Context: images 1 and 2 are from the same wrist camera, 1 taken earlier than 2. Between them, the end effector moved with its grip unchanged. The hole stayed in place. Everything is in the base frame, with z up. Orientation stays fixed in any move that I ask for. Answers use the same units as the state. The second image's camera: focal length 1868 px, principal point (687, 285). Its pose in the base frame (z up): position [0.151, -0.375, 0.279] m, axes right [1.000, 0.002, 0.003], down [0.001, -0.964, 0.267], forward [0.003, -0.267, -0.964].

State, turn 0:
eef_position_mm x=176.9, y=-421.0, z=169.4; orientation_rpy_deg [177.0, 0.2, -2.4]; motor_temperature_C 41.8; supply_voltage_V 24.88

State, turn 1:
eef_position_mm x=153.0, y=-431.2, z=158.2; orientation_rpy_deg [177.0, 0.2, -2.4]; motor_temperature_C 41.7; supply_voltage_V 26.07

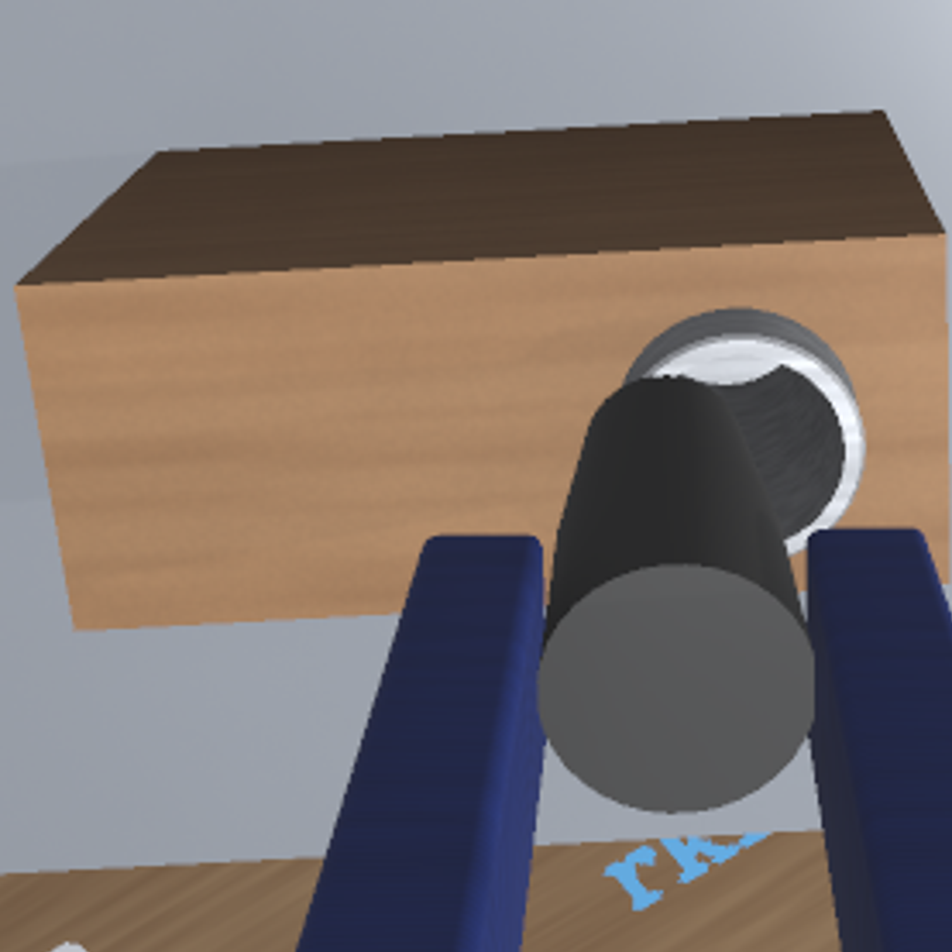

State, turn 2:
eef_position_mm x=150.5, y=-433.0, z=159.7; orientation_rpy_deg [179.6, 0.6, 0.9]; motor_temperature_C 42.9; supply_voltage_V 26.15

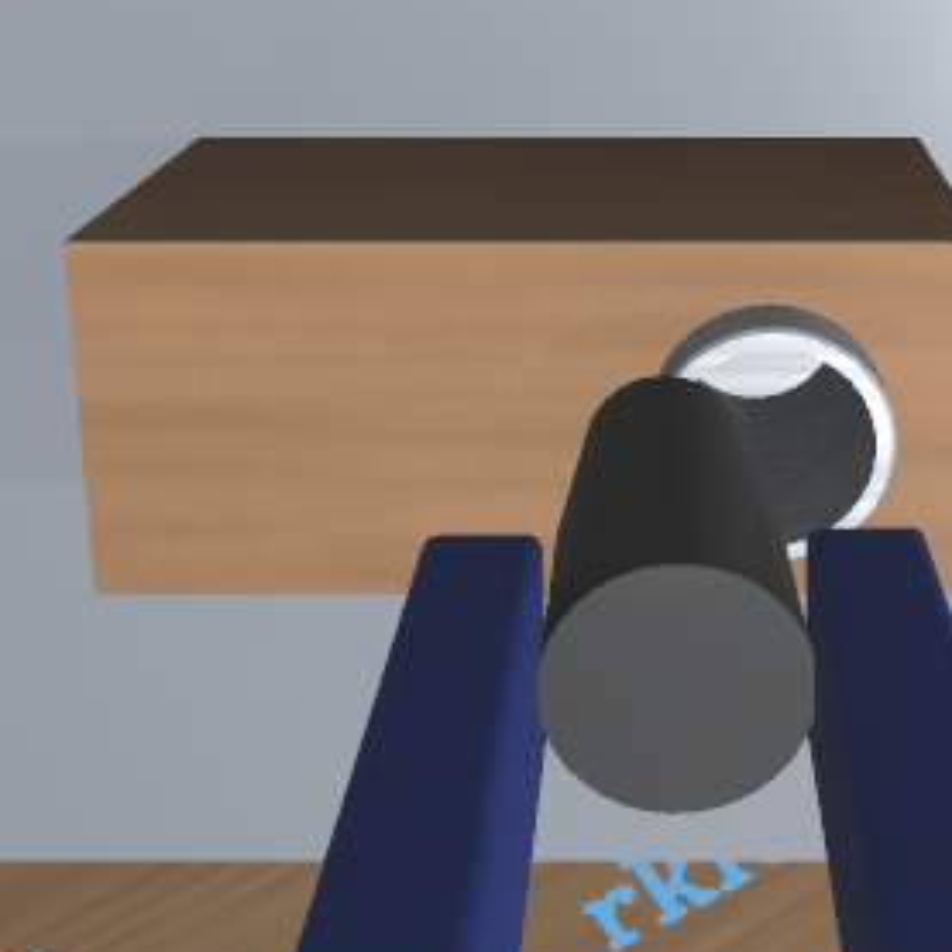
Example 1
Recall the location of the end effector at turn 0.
x=176.9, y=-421.0, z=169.4
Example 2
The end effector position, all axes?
x=150.5, y=-433.0, z=159.7
